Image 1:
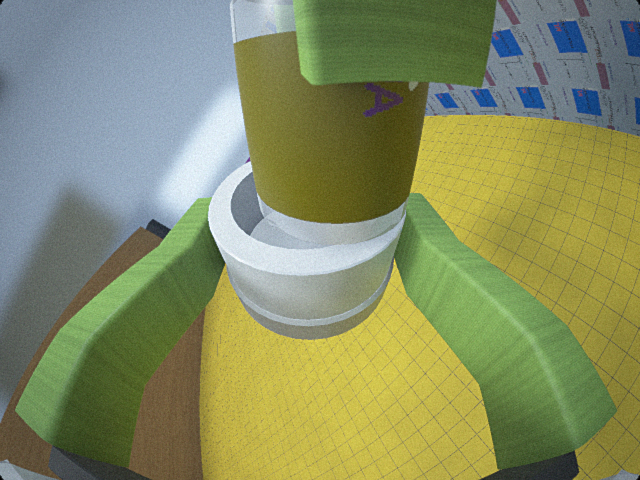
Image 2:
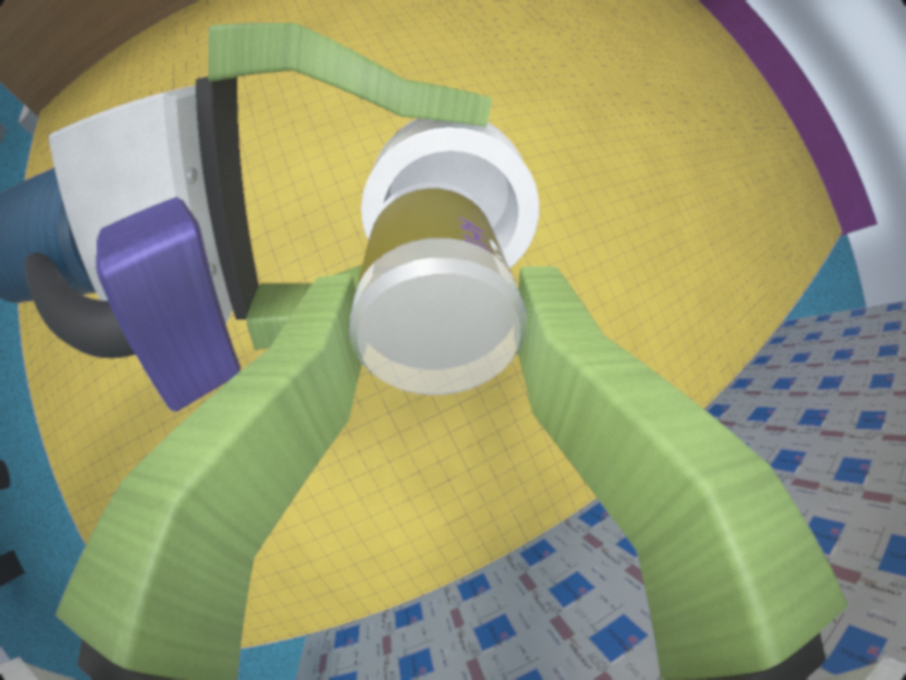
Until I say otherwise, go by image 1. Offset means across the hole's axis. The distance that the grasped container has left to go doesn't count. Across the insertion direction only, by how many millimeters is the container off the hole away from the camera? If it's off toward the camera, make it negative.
-5.5 mm

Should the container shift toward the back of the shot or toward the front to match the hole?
Toward the back

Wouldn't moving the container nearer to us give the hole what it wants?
No

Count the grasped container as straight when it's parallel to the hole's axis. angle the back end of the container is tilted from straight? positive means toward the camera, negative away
-3°

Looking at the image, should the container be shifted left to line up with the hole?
Yes
